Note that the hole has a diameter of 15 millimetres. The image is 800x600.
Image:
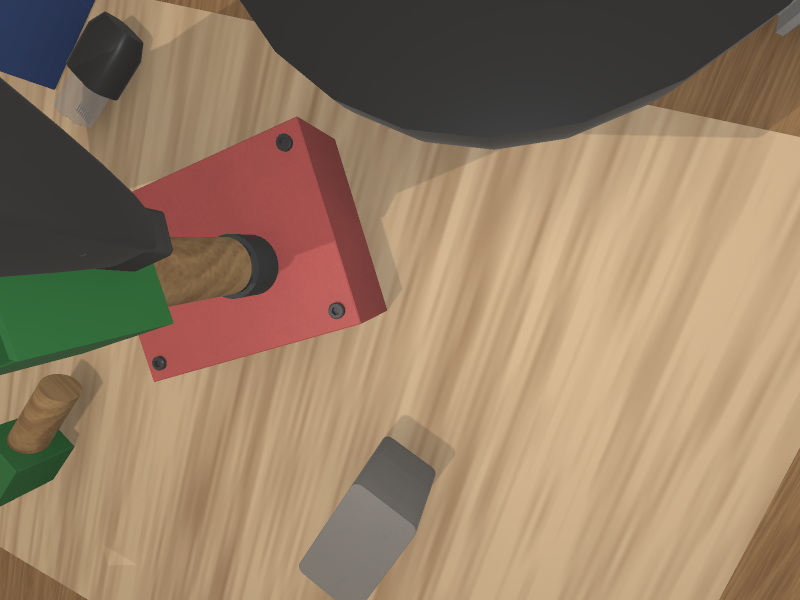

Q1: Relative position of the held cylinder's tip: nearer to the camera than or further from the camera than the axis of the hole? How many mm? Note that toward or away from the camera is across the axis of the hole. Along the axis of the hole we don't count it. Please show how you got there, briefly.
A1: Tip at (226, 265), hole at (230, 266)
Gap along the axis ≈ 7.1 mm
Pushed straight in, it lands at (244, 264)
Its miss has a component of 13.8 px nearer to the camera
Scale that way ≈ 3.2 px/mm
Offset = 13.8 / 3.2 = 4.3 mm
=> Nearer, 4.3 mm
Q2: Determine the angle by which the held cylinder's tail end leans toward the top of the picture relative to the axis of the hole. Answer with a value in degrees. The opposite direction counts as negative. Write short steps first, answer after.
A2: Tip at (226, 265)
30 mm back along its center line: (116, 276)
If it were straight, that would be at (120, 273)
The difference has a component of 3.1 px toward the bottom of the picture
At about 5.46 px/mm, that's 3.1 / 5.46 = 0.6 mm
Its tail end leans asin(0.6 / 30) = 1° that way, so its tip points toward the top of the picture
=> -1
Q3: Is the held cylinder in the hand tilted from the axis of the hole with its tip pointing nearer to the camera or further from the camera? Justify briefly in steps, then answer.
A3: If it were straight, the held cylinder would be seen about 37° from end-on
It's seen about 39° from end-on
Its tail end leans 39 - 37 = 2° further from the camera, so its tip points nearer to the camera
=> Nearer
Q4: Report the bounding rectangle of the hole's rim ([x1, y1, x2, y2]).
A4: [207, 238, 254, 293]
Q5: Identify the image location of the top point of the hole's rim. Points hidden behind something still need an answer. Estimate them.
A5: (227, 238)
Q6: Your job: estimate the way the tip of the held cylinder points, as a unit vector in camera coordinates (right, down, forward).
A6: [0.29, -0.14, 0.95]
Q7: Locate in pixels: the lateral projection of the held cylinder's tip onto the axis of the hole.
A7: (212, 267)
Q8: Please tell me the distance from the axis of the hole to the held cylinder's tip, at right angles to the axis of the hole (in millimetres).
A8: 4.3 mm
